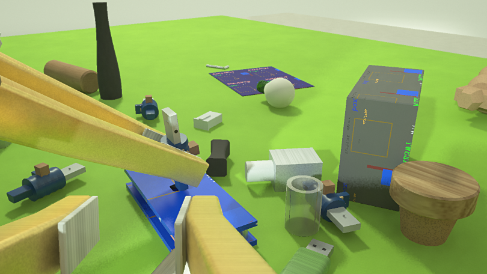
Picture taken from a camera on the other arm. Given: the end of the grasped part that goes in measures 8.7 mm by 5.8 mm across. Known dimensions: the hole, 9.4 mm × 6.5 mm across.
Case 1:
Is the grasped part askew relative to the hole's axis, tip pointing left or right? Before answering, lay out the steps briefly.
Tip at [181, 187]
50 mm back along its center line: [169, 114]
If it were straight, that would be at [176, 109]
The difference has a component of 7.7 px left
At about 1.82 px/mm, that's 7.7 / 1.82 = 4.2 mm
Its back end leans asin(4.2 / 50) = 5° that way, so its tip points right
Answer: right
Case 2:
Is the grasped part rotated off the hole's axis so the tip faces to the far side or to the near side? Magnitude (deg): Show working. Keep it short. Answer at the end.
If it were straight, the grasped part would be seen about 60° from end-on
It's seen about 53° from end-on
Its back end leans 60 - 53 = 7° to the near side, so its tip points to the far side
Answer: 7° to the far side
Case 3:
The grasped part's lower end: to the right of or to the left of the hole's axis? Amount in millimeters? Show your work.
Tip at [181, 187], hole at [176, 187]
Gap along the axis ≈ 1.6 mm
Pushed straight in, it lands at [181, 189]
Its miss has a component of 5.2 px right
Scale that way ≈ 1.65 px/mm
Offset = 5.2 / 1.65 = 3.2 mm
Answer: 3.2 mm right
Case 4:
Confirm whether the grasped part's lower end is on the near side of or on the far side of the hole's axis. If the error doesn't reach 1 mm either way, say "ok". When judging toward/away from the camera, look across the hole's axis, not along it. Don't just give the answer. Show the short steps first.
Tip at [181, 187], hole at [176, 187]
Gap along the axis ≈ 1.6 mm
Pushed straight in, it lands at [181, 189]
Its miss has a component of 2.3 px to the near side
Scale that way ≈ 0.82 px/mm
Offset = 2.3 / 0.82 = 2.8 mm
Answer: near side
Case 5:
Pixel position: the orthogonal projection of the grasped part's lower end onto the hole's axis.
[176, 185]
